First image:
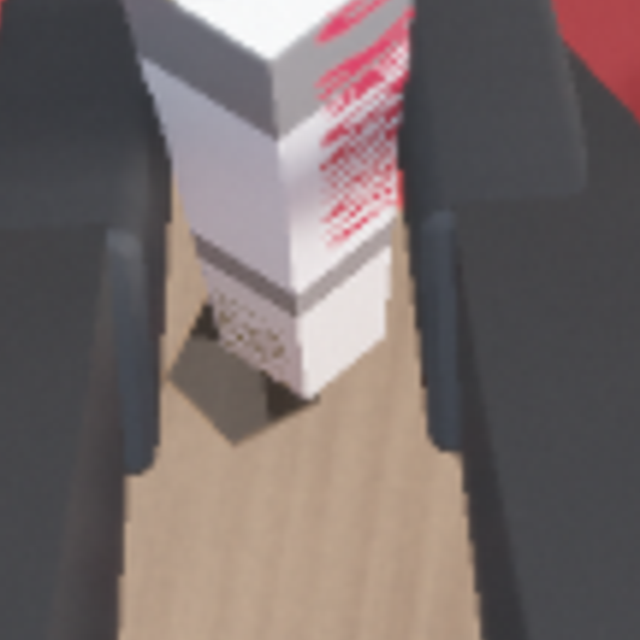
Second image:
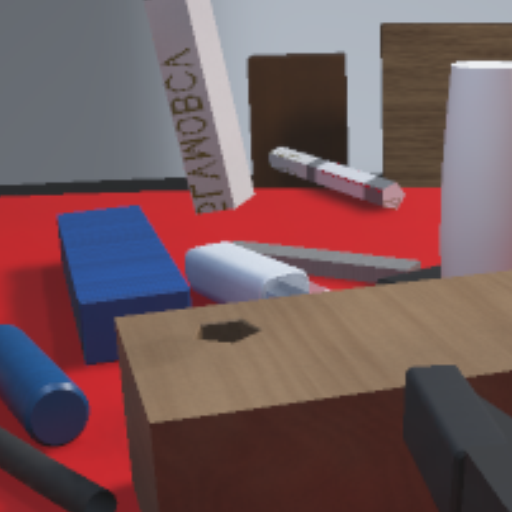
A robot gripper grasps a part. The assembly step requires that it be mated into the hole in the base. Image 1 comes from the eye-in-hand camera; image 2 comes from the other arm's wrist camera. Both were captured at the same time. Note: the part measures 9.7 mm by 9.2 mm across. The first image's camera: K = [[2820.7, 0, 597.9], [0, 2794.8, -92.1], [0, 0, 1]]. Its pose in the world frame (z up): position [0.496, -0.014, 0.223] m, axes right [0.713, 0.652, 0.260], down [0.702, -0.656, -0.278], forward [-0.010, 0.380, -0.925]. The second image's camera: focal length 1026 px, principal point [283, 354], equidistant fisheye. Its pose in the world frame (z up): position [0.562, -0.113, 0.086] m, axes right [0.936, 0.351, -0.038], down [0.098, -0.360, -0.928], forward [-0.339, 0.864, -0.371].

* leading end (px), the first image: [302, 316]
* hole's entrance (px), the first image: [244, 364]
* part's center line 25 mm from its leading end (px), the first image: [295, 245]
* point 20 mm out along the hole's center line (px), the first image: [291, 323]
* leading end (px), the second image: [221, 202]
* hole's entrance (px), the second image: [225, 330]
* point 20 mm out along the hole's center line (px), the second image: [218, 204]
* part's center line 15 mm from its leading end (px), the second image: [198, 106]
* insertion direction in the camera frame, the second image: [0.04, 0.93, 0.37]
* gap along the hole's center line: 20.2 mm
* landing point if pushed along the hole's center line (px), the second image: [228, 328]
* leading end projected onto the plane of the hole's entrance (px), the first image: [254, 358]
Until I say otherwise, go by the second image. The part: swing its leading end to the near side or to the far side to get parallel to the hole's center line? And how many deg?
3° to the near side
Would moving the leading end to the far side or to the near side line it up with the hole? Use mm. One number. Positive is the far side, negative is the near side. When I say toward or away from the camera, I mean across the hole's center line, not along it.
-0.6
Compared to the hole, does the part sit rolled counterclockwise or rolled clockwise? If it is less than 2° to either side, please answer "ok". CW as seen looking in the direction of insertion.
counterclockwise
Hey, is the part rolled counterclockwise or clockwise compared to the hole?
counterclockwise
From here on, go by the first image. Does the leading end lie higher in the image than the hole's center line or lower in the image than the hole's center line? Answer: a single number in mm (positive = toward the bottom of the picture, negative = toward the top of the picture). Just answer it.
-0.4
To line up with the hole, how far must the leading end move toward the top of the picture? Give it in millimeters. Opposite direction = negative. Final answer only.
-0.4
